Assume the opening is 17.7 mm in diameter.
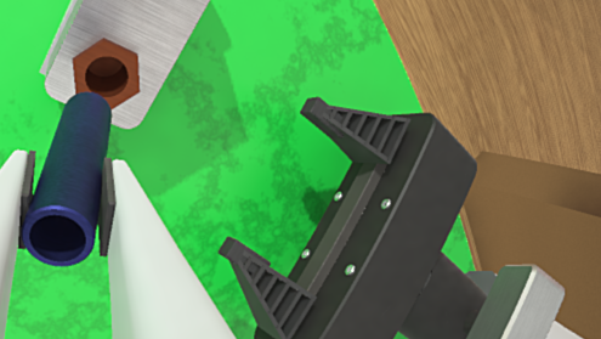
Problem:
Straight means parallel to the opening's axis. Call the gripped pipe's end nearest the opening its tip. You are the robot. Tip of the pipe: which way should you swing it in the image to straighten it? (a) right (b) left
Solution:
b

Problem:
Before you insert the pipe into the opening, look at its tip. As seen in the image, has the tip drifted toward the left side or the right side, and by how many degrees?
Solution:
The right side, 6 degrees

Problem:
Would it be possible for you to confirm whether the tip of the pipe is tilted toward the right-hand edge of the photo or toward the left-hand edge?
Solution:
It is tilted toward the right-hand edge.

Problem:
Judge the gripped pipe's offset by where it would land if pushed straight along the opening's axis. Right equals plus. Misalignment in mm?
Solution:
-8.0 mm

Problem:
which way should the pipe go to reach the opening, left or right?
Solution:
right
